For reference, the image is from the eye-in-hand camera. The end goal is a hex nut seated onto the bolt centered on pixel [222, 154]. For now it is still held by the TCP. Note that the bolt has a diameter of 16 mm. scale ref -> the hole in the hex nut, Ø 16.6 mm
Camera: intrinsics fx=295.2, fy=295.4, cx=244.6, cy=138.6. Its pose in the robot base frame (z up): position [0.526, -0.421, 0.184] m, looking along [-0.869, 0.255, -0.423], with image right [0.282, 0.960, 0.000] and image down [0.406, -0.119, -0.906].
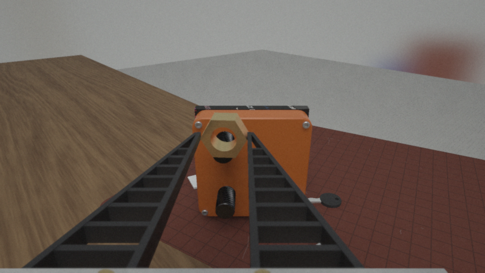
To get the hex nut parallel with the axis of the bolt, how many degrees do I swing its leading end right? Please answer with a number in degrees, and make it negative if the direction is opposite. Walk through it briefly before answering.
Leading end at [226, 130]
10 mm back along its center line: [224, 137]
If it were straight, that would be at [225, 137]
The difference has a component of 1.1 px left
At about 1.58 px/mm, that's 1.1 / 1.58 = 0.7 mm
Its back end leans asin(0.7 / 10) = 4° that way, so its leading end points right
Answer: -4
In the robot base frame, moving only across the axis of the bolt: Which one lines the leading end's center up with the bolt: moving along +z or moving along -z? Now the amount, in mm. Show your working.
Move right ≈ 0.0 mm, along [0.28, 0.95, -0.16]
Move to the far side ≈ 22.5 mm, along [-0.04, -0.15, -0.99]
z: 0.0 × -0.16 + 22.5 × -0.99 = -22.3 mm
Answer: 22.3 mm -z
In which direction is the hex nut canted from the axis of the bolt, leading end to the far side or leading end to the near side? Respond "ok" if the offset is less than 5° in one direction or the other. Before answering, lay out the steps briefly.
If it were straight, the hex nut would be seen about 24° from end-on
It's seen about 25° from end-on
Its back end leans 25 - 24 = 1° to the far side, so its leading end points to the near side
Answer: ok
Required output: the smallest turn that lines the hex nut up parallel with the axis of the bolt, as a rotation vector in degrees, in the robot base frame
[0, 0, 4]
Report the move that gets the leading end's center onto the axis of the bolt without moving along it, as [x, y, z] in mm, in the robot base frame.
[-1.0, -3.4, -22.2]
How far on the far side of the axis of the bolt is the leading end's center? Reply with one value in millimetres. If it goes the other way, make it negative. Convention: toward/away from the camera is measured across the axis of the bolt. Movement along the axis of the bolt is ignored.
-22.5
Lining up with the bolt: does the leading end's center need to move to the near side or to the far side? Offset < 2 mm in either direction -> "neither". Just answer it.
Far side
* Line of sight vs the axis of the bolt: 28°
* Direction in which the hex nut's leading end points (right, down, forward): [0.07, -0.43, 0.90]
